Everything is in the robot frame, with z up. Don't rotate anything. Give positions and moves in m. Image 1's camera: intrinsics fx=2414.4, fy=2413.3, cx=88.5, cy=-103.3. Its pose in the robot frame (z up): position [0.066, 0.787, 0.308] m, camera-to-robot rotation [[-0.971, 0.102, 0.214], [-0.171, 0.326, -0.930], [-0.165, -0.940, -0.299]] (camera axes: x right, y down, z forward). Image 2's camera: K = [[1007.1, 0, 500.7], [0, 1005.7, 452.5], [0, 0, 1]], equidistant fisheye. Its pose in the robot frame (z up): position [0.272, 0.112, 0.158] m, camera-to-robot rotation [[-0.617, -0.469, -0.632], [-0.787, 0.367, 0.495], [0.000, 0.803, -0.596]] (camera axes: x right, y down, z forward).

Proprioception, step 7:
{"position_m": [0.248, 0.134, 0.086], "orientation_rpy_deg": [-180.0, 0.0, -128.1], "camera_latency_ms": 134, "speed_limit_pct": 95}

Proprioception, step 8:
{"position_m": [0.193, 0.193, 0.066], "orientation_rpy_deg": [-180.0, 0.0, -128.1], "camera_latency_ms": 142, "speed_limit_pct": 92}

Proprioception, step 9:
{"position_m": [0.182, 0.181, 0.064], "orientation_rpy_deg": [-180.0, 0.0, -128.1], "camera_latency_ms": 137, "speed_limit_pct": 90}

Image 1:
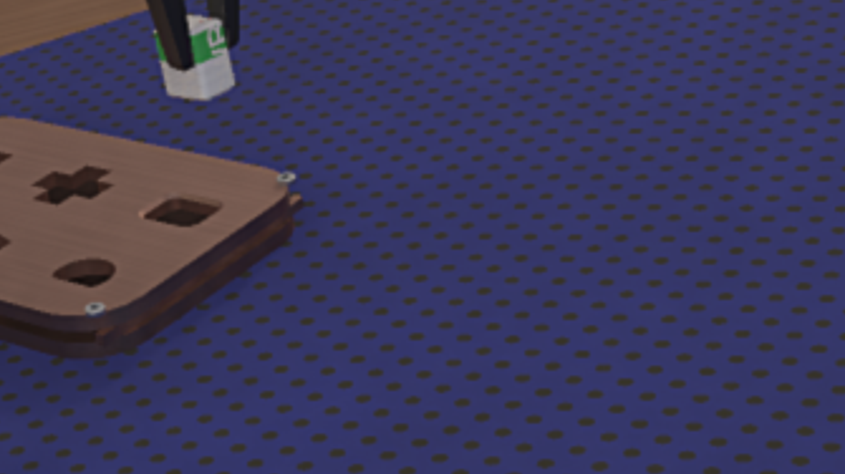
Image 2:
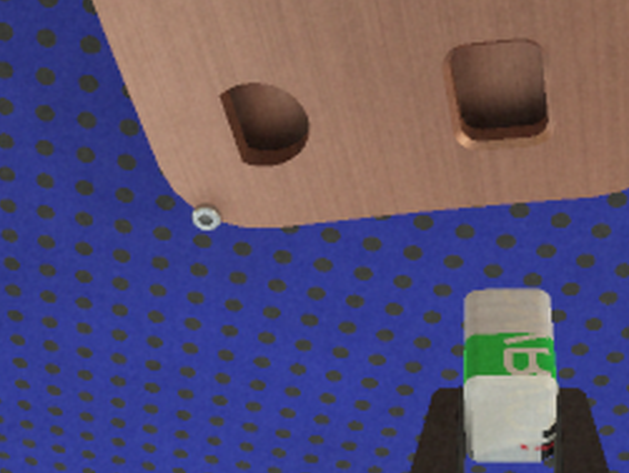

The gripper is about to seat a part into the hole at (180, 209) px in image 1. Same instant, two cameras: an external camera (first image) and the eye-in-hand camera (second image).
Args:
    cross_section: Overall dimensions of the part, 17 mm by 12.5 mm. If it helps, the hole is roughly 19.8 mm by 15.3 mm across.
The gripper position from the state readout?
[0.182, 0.181, 0.064]
